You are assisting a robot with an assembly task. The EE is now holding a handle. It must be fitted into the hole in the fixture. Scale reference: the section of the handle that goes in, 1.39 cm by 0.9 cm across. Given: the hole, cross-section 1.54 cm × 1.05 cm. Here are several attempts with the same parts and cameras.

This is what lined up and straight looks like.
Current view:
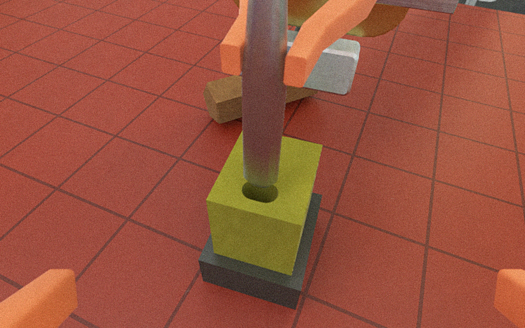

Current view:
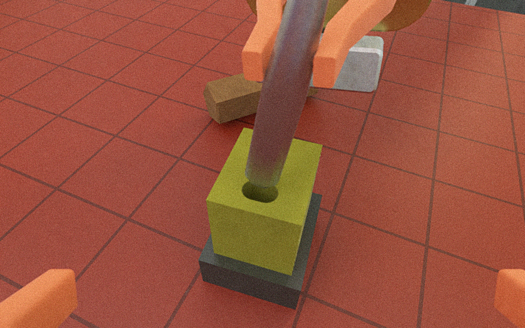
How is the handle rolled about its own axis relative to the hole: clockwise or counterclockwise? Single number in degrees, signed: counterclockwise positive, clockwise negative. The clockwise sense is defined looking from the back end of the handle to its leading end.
0
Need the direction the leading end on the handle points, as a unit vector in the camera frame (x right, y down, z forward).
[-0.17, 0.66, 0.74]
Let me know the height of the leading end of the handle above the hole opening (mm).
6.5 mm
